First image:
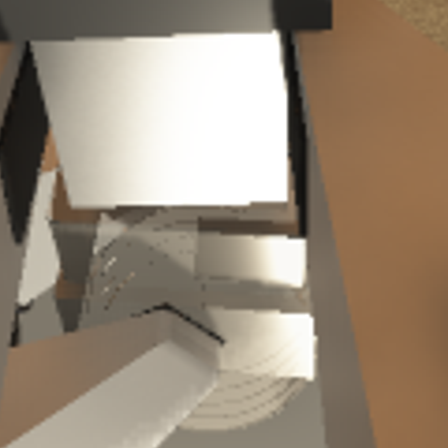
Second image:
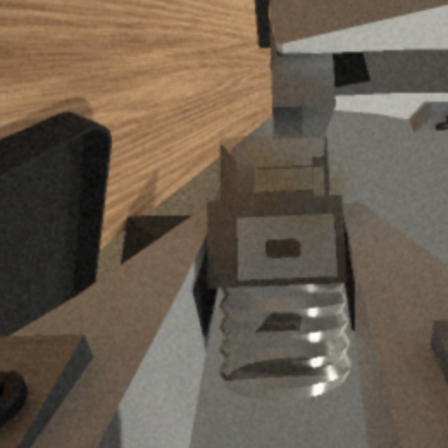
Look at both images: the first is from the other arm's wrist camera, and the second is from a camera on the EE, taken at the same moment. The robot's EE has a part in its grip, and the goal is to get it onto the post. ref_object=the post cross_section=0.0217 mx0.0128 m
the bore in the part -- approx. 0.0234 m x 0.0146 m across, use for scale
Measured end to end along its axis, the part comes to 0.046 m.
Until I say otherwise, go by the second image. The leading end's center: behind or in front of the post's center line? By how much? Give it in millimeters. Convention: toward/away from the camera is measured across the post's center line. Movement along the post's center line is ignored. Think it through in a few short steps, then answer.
The second image: leading end at [278, 154], post at [301, 124]
The first image: leading end at [187, 149], post at [178, 151]
Let g be the gap along the axis, d the offset away from the second image's camera, and s the offset to the right in the second image
s ≈ -5.3 mm
In the second image it looks 6.5 mm out along the axis: 0.94 g + 0.33 d + 0.01 s = 6.5
In the first image it looks 1.0 mm across the axis (right is positive): 0.99 d - 0.16 s = 1.0
Solving: g = 6.9 mm, d = 0.2 mm
=> 0.2 mm behind

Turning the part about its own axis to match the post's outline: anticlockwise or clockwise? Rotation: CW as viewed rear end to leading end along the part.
clockwise
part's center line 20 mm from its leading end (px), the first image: [197, 244]
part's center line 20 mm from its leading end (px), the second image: [281, 244]
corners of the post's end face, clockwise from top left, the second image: [272, 107], [336, 105], [323, 137], [273, 139]
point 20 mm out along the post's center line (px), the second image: [305, 211]
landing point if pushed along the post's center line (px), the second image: [277, 125]
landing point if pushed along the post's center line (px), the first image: [183, 110]

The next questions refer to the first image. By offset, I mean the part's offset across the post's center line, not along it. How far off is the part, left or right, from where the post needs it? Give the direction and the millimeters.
1.0 mm right

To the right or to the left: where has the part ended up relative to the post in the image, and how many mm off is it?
To the right, 1.0 mm
